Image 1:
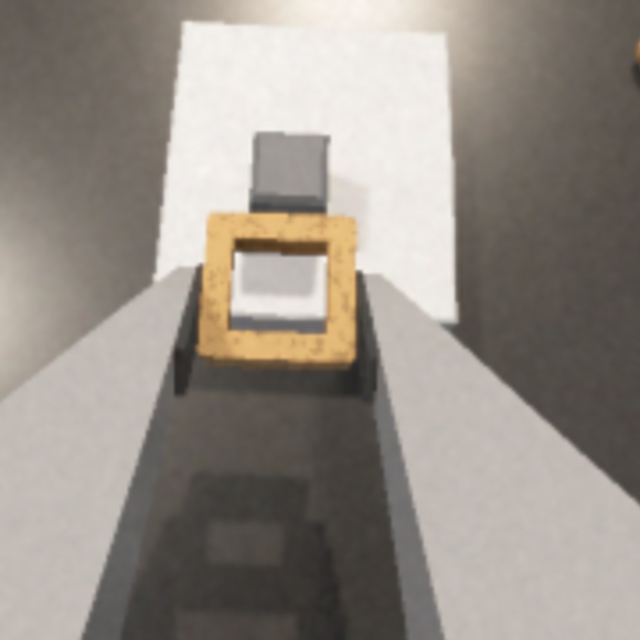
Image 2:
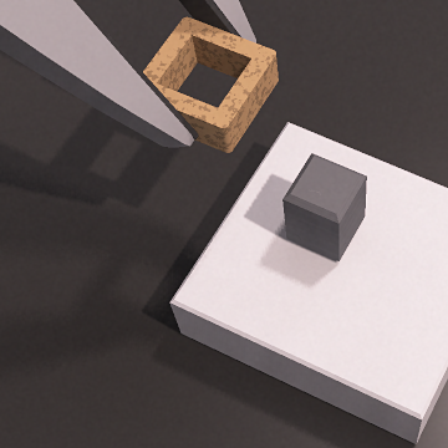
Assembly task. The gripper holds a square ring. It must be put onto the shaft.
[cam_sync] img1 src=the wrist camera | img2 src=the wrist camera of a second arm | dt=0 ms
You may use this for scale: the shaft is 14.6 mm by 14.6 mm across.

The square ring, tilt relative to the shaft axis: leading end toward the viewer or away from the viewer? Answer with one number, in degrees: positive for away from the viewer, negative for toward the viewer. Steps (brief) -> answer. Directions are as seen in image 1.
If it were straight, the square ring would be seen about 13° from end-on
It's seen about 13° from end-on
Its tail end leans 13 - 13 = 0°
So: 0
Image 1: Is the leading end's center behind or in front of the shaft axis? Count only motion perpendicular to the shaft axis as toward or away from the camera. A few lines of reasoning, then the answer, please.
Image 1: leading end at (278, 298), shaft at (290, 165)
Image 2: leading end at (209, 97), shaft at (325, 184)
Let g be the gap along the axis, d the offset away from image 1's camera, and s the offset to the right in image 1
s ≈ -0.8 mm
In image 1 it looks -22.0 mm out along the axis: 0.37 g + 0.93 d + 0.01 s = -22.0
In image 2 it looks 19.9 mm out along the axis: 0.55 g - 0.4 d - 0.73 s = 19.9
Solving: g = 13.9 mm, d = -29.2 mm
So: In front
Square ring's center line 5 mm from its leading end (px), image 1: (279, 291)
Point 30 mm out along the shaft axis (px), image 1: (294, 96)
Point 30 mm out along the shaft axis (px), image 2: (322, 102)
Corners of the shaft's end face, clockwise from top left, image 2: (314, 155), (359, 174), (336, 213), (290, 193)
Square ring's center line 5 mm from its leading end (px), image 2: (207, 83)
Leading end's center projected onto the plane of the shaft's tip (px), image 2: (217, 135)
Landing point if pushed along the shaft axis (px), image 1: (278, 316)
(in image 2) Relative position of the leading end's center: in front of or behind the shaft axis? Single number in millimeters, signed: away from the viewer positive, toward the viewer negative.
17.0
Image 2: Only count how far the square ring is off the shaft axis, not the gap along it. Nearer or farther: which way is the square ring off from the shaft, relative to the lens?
Farther
